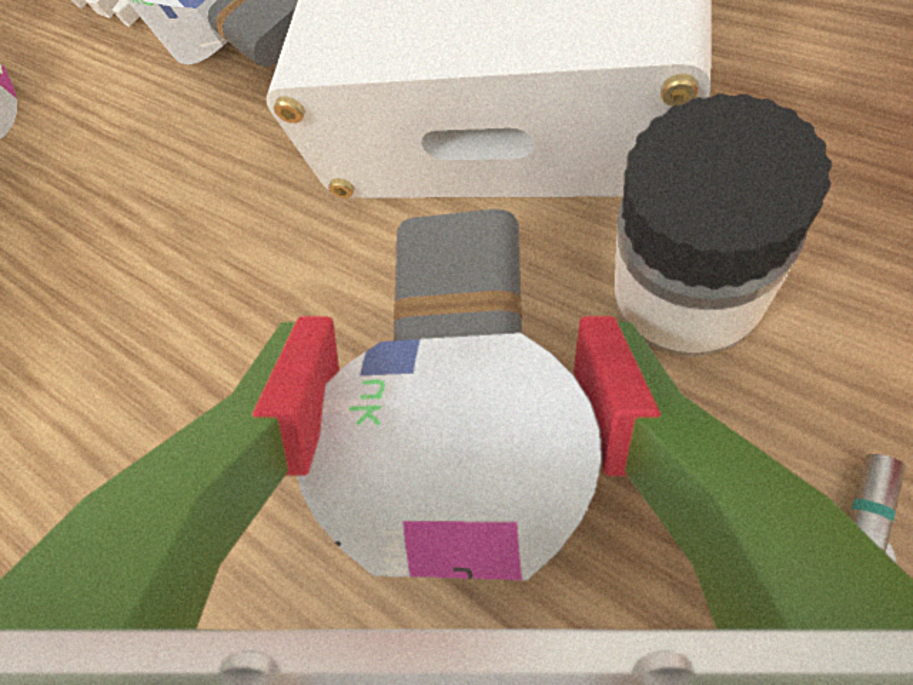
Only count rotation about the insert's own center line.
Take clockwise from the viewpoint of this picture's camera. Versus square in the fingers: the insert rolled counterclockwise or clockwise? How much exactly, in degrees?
13° counterclockwise
